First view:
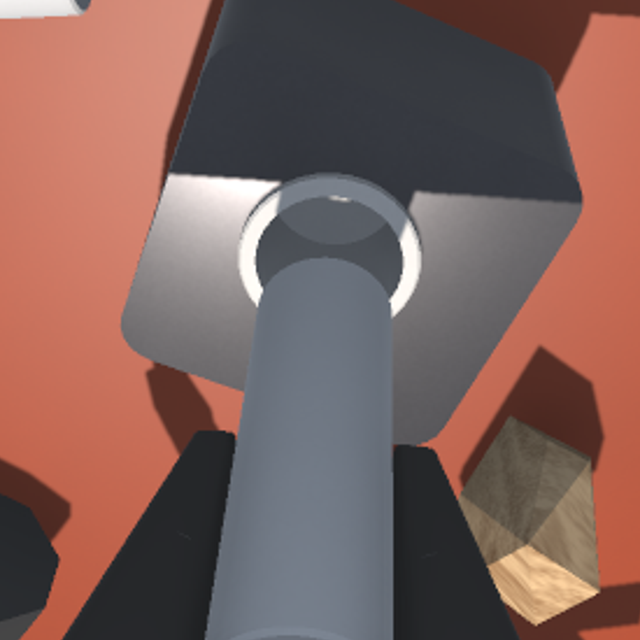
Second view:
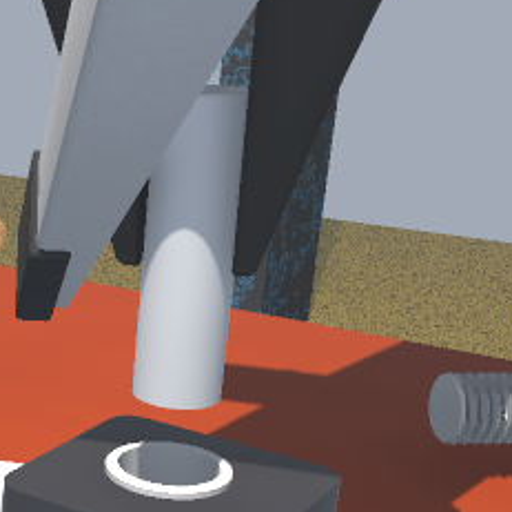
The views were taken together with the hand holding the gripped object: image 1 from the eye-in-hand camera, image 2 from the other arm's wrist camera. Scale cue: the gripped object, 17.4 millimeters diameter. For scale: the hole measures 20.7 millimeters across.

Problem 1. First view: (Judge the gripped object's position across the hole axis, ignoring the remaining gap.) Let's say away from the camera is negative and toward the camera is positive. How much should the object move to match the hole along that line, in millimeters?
-1.3 mm
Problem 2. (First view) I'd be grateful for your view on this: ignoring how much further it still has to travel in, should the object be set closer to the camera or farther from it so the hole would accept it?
farther
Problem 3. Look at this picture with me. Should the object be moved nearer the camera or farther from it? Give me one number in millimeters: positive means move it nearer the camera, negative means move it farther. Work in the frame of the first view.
-1.3 mm
